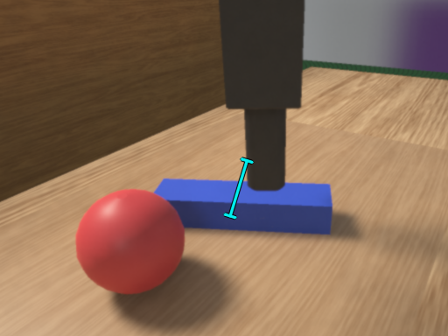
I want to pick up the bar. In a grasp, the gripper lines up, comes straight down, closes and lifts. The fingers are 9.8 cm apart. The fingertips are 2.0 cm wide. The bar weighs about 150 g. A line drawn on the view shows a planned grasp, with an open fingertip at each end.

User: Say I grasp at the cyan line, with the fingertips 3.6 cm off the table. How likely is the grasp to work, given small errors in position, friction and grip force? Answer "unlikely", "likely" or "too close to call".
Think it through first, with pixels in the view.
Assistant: Open fingertips: (230, 216) and (246, 160)
Way in: clear.
Between the pads: nothing. They close 0.8 cm short of it.
Answer: unlikely
